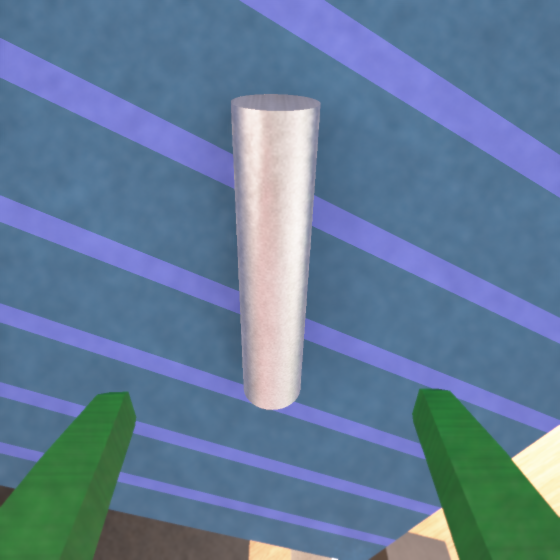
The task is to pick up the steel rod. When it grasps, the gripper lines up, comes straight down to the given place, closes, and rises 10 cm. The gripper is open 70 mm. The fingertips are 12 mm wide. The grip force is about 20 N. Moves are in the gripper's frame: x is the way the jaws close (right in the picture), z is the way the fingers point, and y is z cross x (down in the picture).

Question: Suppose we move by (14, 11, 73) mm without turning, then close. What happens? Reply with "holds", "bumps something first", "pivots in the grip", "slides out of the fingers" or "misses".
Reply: holds

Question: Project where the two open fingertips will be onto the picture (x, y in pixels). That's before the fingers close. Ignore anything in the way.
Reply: (222, 277) and (391, 276)

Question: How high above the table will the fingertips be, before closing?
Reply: 12 mm
